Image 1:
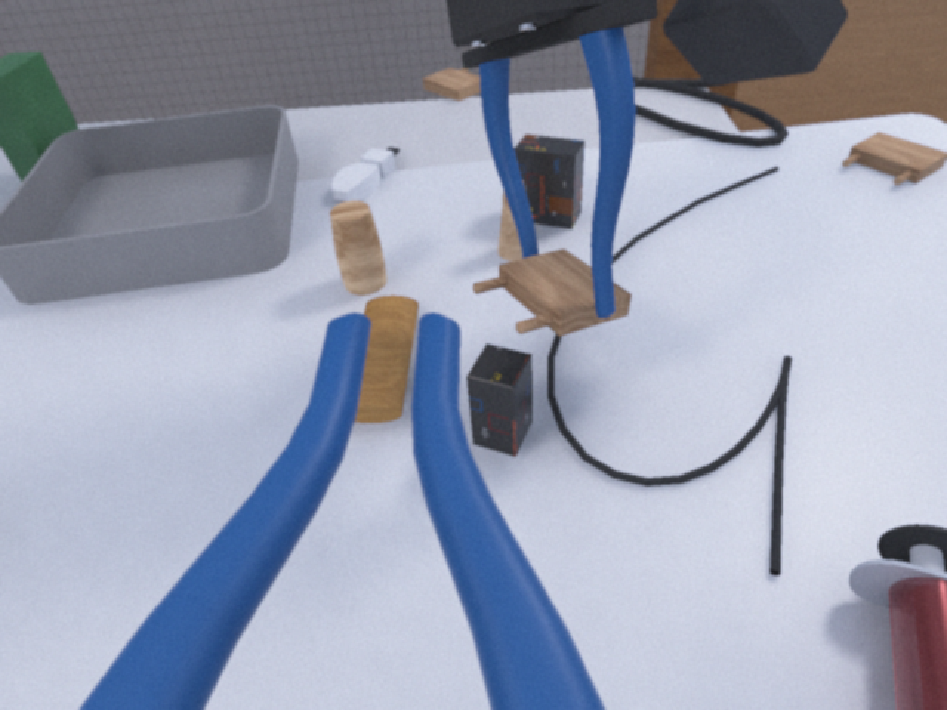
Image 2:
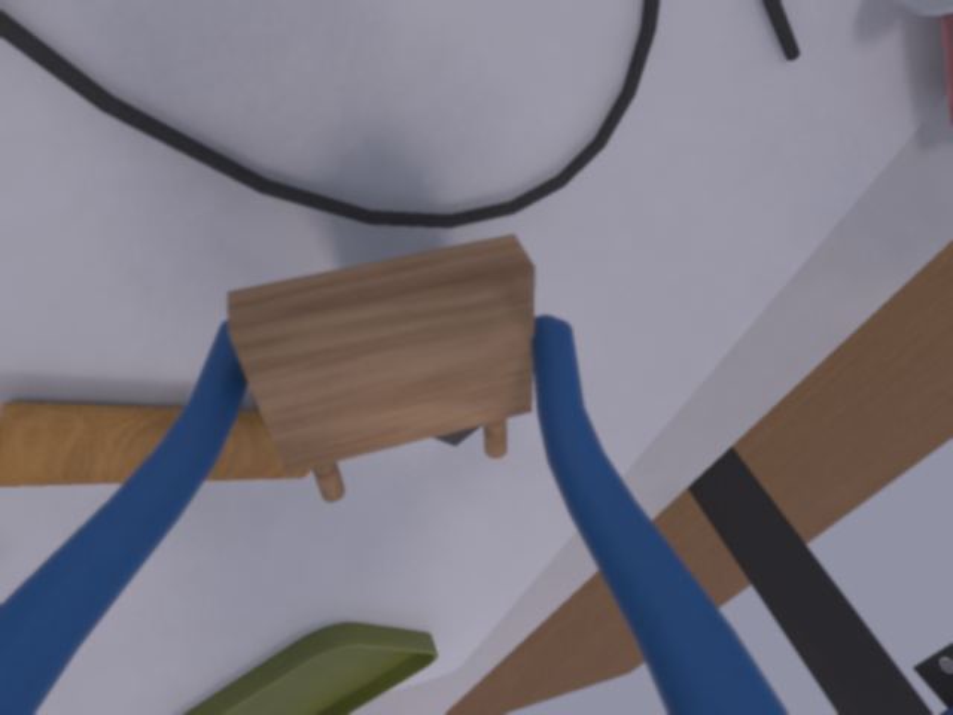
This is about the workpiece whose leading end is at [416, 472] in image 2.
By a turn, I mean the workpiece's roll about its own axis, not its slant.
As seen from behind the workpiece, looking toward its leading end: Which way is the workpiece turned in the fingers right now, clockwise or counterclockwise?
counterclockwise

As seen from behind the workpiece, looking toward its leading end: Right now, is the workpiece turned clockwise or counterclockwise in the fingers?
counterclockwise

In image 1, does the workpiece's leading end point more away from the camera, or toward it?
toward

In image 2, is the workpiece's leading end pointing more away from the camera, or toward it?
away

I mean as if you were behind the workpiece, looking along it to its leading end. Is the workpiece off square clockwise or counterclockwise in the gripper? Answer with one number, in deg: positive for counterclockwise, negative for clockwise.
16
